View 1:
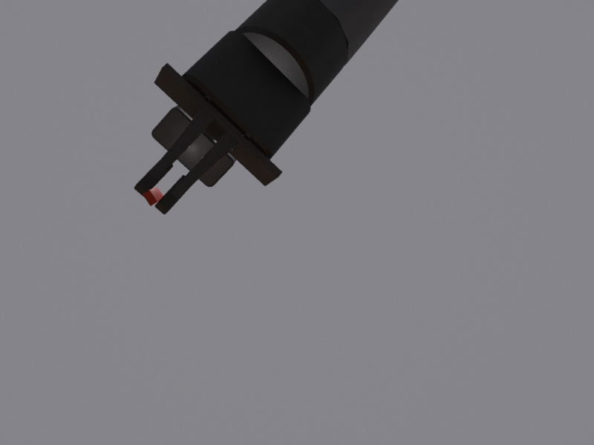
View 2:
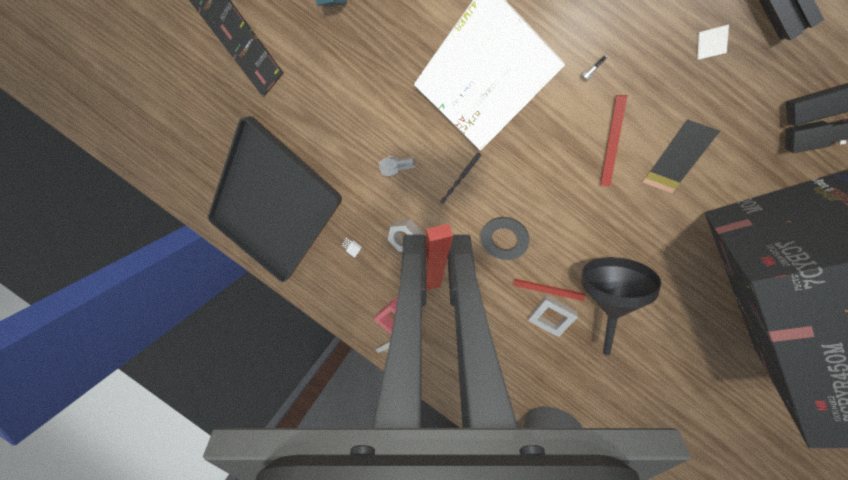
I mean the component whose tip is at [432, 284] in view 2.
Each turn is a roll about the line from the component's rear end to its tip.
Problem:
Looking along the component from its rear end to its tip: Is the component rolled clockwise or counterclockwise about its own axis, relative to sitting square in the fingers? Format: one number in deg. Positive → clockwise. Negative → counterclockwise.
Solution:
-14

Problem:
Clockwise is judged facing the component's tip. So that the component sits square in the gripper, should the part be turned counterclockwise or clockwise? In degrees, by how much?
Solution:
14° counterclockwise

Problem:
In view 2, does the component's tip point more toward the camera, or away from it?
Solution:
Away
